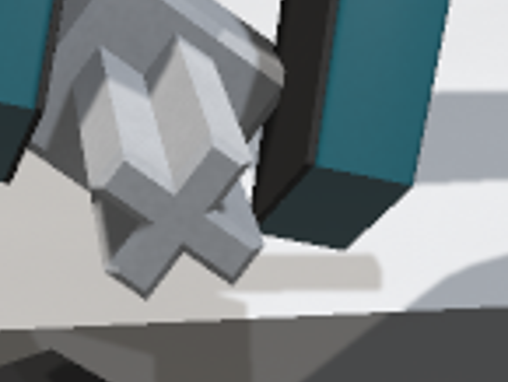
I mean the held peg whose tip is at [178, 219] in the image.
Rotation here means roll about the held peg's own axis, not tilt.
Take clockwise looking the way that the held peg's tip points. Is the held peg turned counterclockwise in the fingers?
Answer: yes
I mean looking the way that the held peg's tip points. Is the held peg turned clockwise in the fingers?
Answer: no
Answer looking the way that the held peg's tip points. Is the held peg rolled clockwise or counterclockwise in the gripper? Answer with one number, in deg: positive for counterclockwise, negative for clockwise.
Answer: +23.9
